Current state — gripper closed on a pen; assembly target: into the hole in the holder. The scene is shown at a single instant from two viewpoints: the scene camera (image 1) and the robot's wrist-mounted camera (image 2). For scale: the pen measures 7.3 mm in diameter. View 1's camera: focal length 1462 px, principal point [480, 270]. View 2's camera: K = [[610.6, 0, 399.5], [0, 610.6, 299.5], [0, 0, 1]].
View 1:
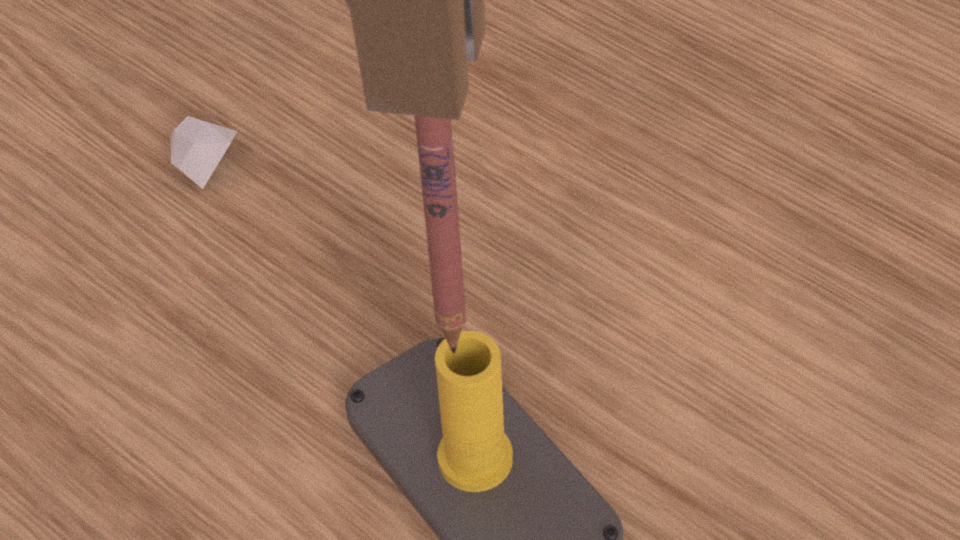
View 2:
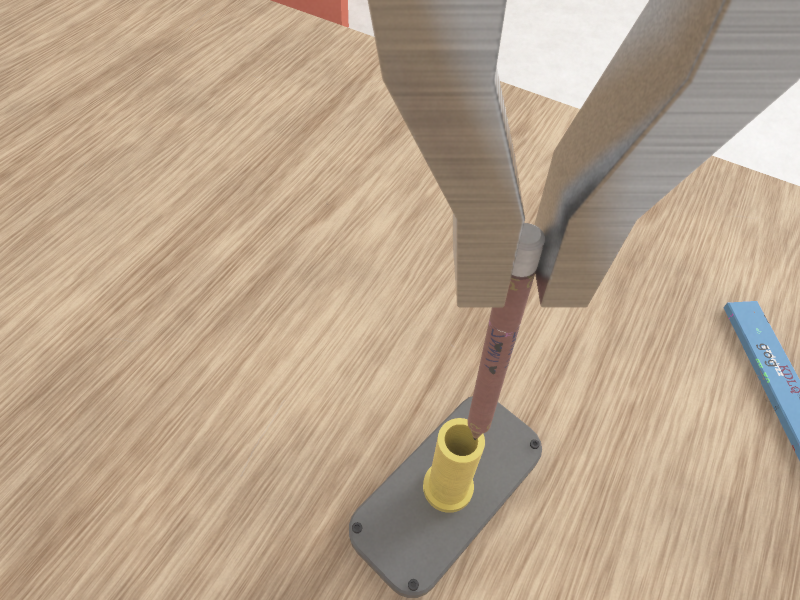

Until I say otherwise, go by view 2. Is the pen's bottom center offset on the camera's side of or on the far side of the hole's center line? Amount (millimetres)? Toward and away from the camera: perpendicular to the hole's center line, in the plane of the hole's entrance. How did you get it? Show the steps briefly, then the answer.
View 2: bottom at [475, 439], hole at [461, 439]
View 1: bottom at [453, 352], hole at [467, 357]
Let g be the gap along the axis, d the offset away from view 2's camera, and s the offset to the right in view 2
s ≈ 4.2 mm
In view 2 it looks 1.5 mm out along the axis: 0.41 g + 0.91 d - 0.02 s = 1.5
In view 1 it looks 1.4 mm out along the axis: 0.58 g - 0.45 d - 0.67 s = 1.4
Solving: g = 6.4 mm, d = -1.1 mm
So: camera's side, 1.1 mm
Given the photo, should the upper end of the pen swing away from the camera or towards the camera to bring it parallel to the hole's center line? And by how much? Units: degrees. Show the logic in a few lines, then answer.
Bottom at [475, 439]
50 mm back along its center line: [494, 363]
If it were straight, that would be at [500, 361]
The difference has a component of 3.5 px towards the camera
At about 3.24 px/mm, that's 3.5 / 3.24 = 1.1 mm
Its upper end leans asin(1.1 / 50) = 1° that way, so its bottom points away from the camera
So: away, 1°
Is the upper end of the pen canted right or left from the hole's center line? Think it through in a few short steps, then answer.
Bottom at [475, 439]
50 mm back along its center line: [494, 363]
If it were straight, that would be at [500, 361]
The difference has a component of 5.3 px left
At about 3.88 px/mm, that's 5.3 / 3.88 = 1.4 mm
Its upper end leans asin(1.4 / 50) = 2° that way, so its bottom points right
So: left
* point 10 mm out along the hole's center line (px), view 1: [466, 332]
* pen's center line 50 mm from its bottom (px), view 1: [440, 208]
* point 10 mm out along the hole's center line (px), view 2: [464, 427]
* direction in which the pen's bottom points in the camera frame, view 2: [0.00, 0.58, 0.81]
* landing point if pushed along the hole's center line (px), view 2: [472, 446]
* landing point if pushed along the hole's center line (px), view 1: [455, 367]
